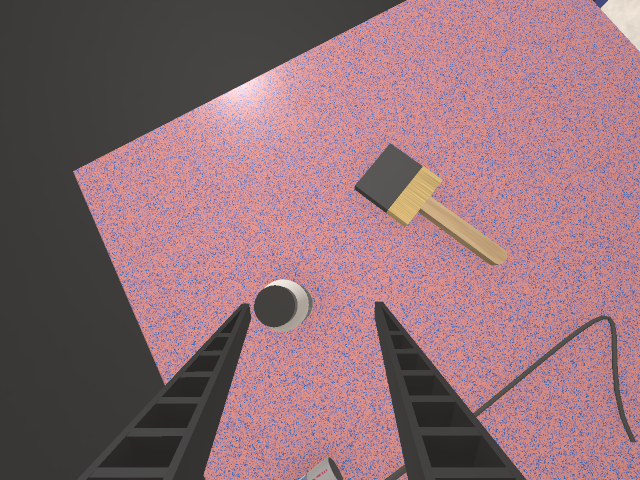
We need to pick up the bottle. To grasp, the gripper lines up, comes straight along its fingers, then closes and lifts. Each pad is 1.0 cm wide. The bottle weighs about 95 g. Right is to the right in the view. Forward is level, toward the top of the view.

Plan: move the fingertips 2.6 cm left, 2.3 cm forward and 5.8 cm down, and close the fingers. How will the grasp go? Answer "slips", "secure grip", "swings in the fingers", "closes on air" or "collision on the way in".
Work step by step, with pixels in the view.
Open fingertips: (236, 277) and (328, 276)
Their height above the table: 9.4 cm
Way in: clear.
The fingers overlap it by 3.7 cm from their tips.
Width at the pads: 2.7 cm
Once gripped, the pads press on it head-on.
Weight: about 95 g
Center of mass: (287, 304)
The pads can hold that.
Answer: secure grip

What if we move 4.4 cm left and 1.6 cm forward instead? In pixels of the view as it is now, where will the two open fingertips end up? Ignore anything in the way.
(177, 283) and (297, 281)

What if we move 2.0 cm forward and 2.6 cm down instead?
(261, 279) and (367, 277)
